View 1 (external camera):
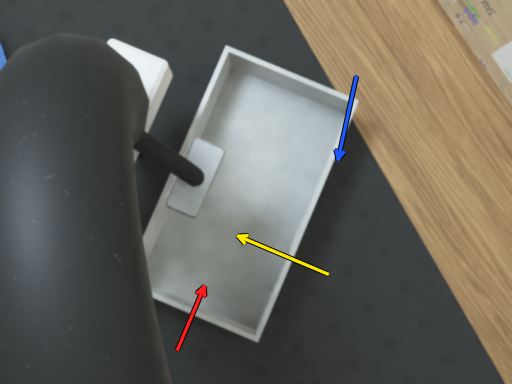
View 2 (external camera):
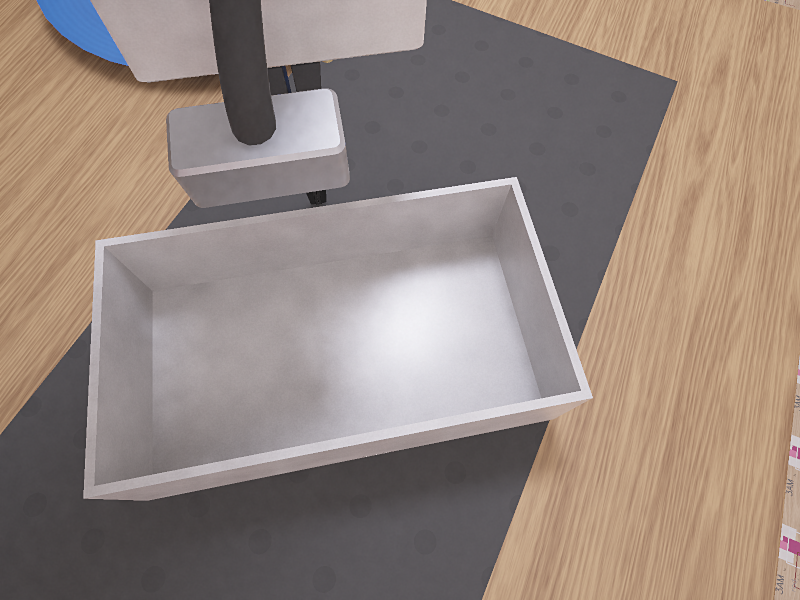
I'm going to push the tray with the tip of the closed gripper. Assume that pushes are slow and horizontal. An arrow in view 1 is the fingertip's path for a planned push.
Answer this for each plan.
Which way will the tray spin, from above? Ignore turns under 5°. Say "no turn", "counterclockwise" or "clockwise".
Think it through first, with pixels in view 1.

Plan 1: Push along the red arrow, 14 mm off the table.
Center of mass: [242, 195]
Path: [177, 349] to [204, 286]
The line of the push goes through the center of mass.
That leaves almost no lever to turn it.
Answer: no turn
